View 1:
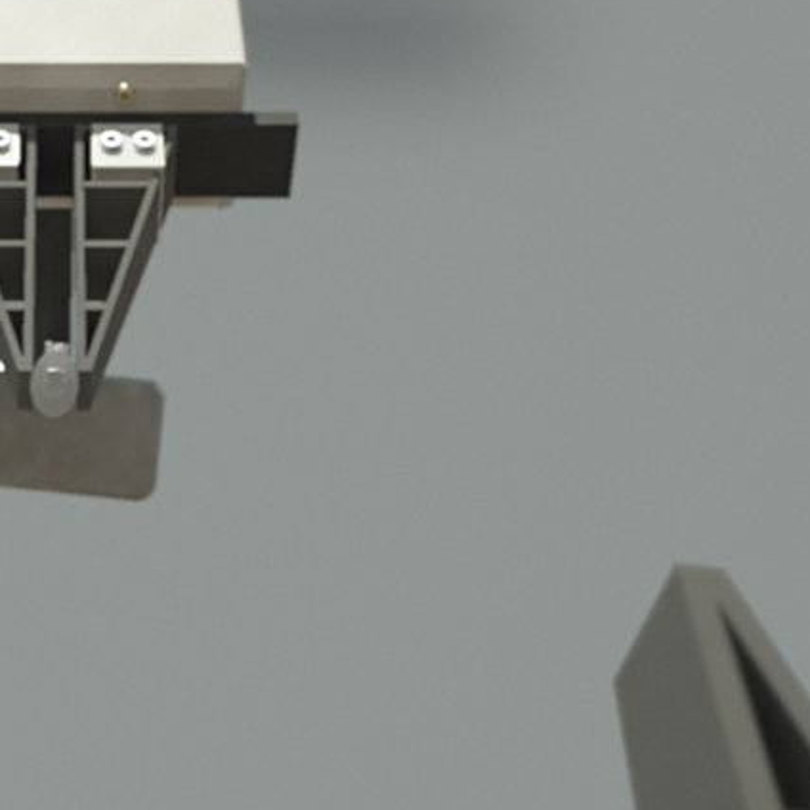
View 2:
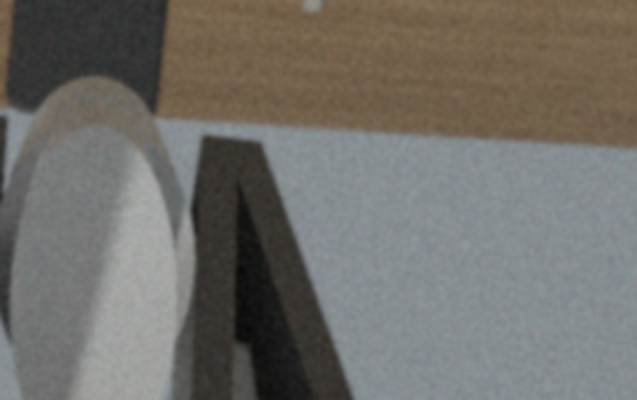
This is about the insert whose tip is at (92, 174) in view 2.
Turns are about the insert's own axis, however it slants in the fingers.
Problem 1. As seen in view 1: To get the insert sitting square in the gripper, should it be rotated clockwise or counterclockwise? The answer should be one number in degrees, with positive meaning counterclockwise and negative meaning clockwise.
4.4
